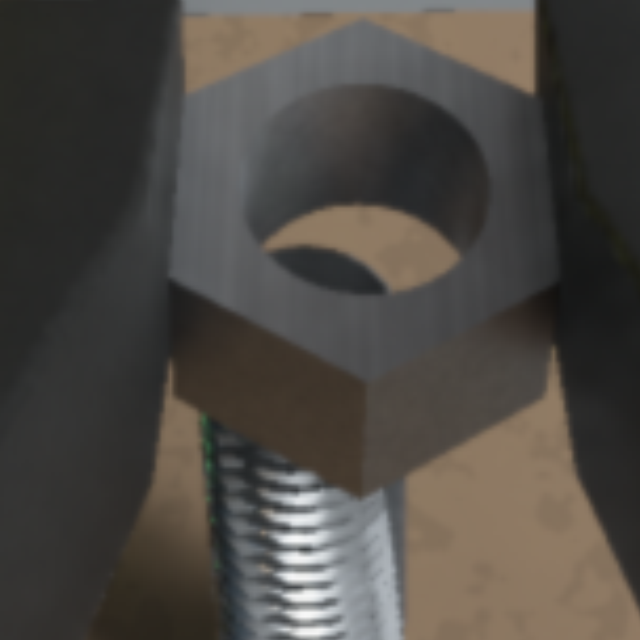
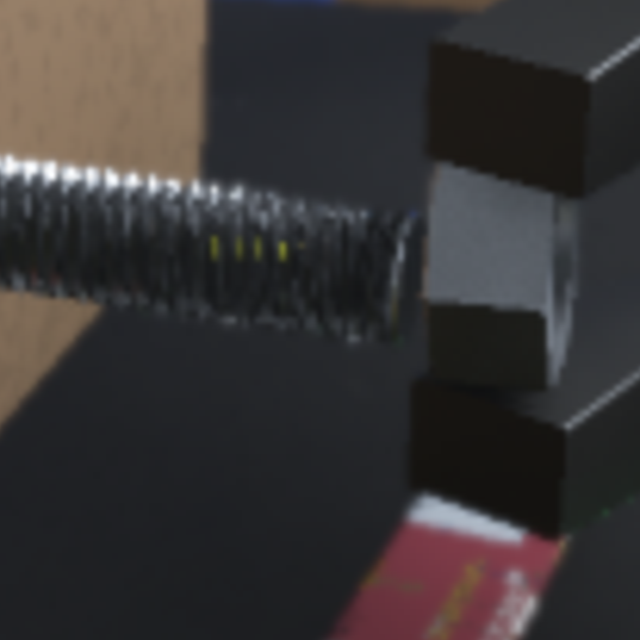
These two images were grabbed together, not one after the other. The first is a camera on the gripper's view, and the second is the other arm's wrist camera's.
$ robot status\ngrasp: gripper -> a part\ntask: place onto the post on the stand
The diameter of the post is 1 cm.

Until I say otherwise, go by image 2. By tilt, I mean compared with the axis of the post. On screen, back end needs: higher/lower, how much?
Lower, 2.5°
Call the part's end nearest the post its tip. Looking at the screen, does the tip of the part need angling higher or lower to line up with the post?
Higher
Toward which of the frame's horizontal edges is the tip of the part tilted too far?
Toward the bottom edge
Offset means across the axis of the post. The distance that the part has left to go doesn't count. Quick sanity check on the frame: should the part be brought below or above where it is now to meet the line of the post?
Below
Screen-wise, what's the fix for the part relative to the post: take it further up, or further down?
Take it further down on the screen.
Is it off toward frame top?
Yes
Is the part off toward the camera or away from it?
toward
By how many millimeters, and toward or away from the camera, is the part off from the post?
1 mm toward the camera.
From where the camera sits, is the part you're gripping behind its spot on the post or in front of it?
In front
